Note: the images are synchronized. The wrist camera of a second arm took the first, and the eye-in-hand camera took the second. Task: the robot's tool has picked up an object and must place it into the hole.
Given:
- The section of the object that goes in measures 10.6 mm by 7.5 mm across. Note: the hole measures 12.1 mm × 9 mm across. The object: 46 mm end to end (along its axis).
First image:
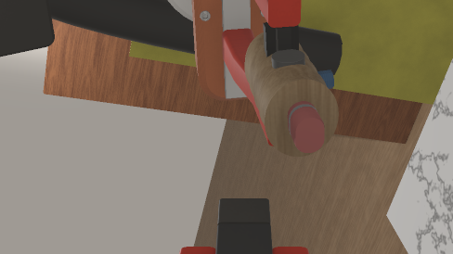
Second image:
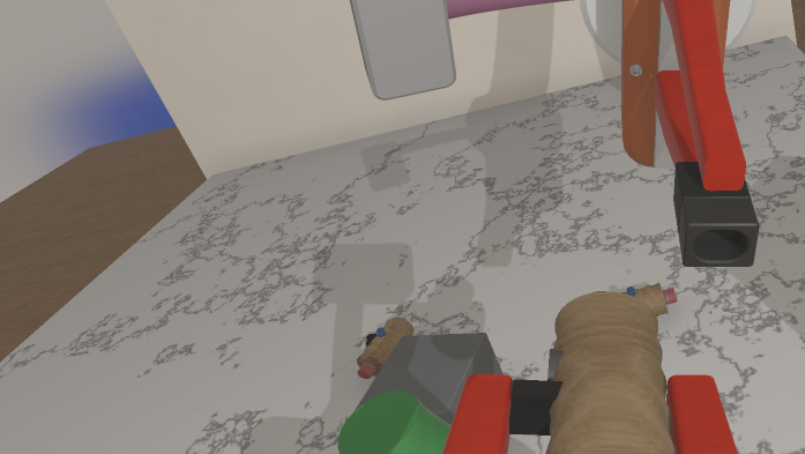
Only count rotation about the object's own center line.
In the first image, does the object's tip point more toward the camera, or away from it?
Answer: toward
